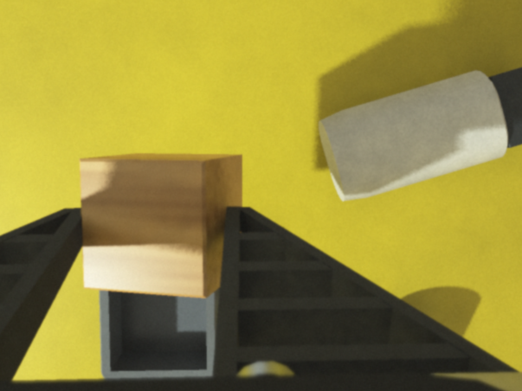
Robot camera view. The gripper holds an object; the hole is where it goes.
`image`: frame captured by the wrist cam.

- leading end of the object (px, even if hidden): [190, 208]
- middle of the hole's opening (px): [157, 323]
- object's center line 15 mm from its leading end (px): [158, 220]
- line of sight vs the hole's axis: 21 degrees
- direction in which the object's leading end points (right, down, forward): [0.23, -0.09, 0.97]
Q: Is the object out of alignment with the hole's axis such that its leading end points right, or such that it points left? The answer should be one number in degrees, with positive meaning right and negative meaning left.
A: 15
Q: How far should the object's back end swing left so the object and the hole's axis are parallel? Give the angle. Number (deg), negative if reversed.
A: -15
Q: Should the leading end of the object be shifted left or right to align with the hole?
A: left
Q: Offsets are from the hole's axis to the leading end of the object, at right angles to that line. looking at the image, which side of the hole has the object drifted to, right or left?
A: right
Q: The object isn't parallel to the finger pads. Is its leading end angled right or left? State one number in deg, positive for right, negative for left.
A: 16
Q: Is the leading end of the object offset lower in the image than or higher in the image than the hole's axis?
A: higher
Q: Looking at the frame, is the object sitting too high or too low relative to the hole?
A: Too high
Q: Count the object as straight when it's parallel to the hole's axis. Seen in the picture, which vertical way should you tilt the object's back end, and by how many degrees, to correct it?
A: Up, 2°
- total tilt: 15 degrees
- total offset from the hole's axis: 31.8 mm
